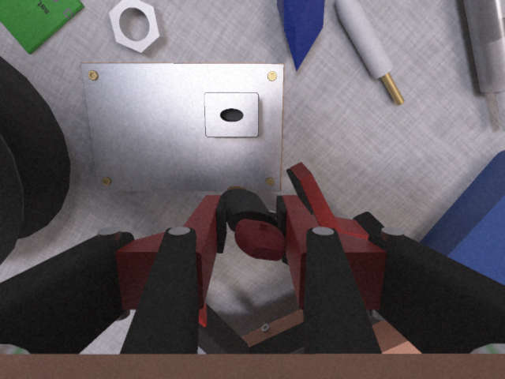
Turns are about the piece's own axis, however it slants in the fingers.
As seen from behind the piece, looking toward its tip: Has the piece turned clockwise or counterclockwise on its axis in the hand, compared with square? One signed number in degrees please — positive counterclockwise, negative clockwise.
-12
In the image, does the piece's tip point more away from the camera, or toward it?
Away
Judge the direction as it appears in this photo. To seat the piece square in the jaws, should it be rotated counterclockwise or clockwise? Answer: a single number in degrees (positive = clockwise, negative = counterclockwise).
-12
